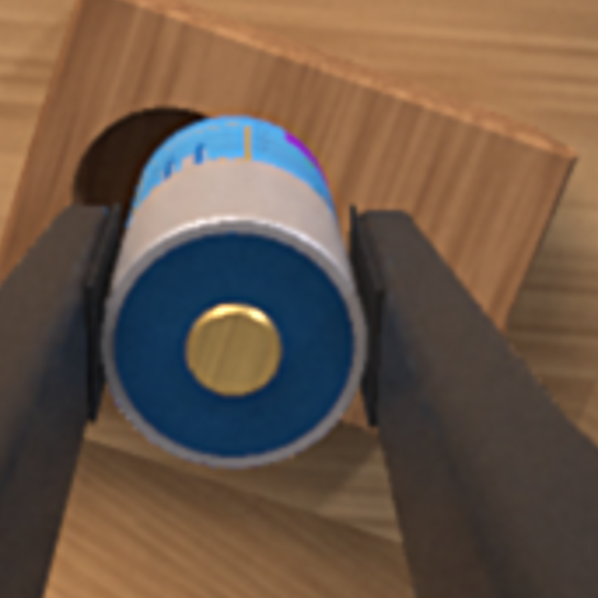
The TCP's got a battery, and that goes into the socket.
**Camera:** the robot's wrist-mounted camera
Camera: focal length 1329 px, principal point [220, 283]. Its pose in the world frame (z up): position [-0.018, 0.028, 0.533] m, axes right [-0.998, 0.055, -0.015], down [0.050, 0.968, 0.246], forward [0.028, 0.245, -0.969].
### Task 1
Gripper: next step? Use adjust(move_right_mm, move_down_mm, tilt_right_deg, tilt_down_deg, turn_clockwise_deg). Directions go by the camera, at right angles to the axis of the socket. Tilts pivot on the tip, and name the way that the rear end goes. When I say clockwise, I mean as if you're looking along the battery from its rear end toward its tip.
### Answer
adjust(-10.0, 3.1, 0, -4, 0)
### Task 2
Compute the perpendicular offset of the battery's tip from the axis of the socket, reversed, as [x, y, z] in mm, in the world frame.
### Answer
[10.1, 2.5, 0.0]
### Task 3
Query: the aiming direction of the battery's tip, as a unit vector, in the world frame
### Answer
[0.00, -0.07, -1.00]
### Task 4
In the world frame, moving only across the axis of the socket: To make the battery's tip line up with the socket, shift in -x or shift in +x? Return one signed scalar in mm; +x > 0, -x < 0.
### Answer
10
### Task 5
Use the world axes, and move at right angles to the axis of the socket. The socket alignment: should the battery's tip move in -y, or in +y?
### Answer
+y
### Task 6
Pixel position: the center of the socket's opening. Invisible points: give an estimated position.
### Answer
[167, 203]
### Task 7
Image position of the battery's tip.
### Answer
[233, 213]
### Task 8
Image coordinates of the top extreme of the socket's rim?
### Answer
[166, 106]
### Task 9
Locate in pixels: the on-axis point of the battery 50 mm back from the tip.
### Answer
[233, 348]
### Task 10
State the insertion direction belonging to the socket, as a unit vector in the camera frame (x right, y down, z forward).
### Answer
[0.02, -0.25, 0.97]
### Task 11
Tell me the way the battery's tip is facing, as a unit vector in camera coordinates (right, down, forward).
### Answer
[0.01, -0.31, 0.95]
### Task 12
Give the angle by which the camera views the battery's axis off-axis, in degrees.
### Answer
15°
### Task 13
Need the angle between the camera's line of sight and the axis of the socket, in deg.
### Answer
11°
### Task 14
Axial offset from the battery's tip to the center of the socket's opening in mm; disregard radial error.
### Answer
Hard to tell when looking along the axis: probably 18 to 39 mm. A side view would settle it.
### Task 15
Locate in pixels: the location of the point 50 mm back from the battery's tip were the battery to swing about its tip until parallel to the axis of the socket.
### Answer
[230, 314]
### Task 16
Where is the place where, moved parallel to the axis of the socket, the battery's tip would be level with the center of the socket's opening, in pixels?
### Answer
[234, 183]
